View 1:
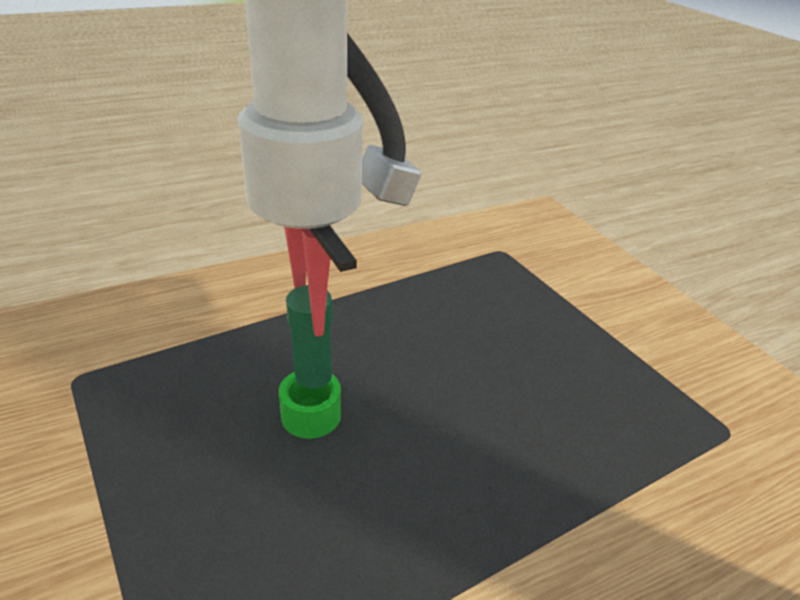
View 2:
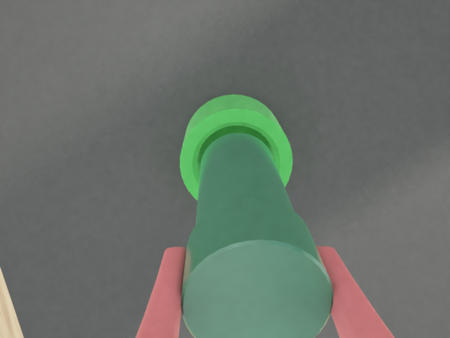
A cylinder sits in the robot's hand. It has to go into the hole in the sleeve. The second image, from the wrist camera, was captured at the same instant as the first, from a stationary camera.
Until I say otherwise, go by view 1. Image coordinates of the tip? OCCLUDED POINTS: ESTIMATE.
(313, 377)

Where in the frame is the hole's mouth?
(309, 389)

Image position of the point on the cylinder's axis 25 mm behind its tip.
(312, 350)

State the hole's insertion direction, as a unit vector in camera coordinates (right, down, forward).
[-0.05, 0.80, 0.60]

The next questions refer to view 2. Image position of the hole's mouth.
(236, 164)

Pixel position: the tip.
(236, 166)

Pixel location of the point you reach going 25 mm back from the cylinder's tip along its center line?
(241, 198)

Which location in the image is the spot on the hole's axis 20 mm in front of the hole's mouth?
(239, 186)

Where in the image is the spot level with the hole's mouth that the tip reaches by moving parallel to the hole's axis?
(235, 156)

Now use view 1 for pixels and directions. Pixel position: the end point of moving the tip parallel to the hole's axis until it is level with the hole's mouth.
(314, 387)

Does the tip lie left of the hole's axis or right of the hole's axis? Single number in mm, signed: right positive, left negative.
3.1

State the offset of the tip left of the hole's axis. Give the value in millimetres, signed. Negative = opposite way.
-3.1

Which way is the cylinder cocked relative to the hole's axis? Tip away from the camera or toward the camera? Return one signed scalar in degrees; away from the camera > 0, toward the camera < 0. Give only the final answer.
0

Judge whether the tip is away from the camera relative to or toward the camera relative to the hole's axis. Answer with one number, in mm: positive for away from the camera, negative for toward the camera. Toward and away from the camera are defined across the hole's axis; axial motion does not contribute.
1.4

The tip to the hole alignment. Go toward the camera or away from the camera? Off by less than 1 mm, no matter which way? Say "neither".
Toward

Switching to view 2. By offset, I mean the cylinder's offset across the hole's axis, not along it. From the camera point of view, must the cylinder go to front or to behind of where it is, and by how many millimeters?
To behind, 3.4 mm

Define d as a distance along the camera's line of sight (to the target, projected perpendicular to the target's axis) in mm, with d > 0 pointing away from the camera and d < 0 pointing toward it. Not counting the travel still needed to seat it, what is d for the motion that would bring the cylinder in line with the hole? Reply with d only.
3.4

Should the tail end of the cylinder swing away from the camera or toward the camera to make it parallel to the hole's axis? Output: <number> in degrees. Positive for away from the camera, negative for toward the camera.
-1
